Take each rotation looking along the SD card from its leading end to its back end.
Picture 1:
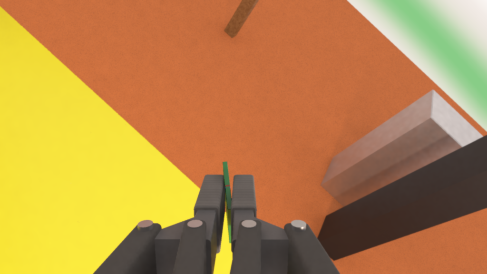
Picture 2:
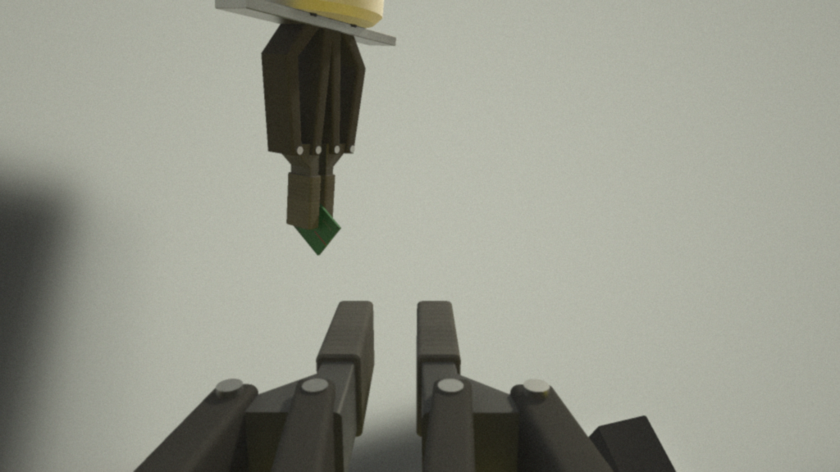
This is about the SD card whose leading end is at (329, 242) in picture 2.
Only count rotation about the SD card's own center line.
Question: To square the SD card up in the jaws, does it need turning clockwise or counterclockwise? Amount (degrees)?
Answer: counterclockwise, 7.3°
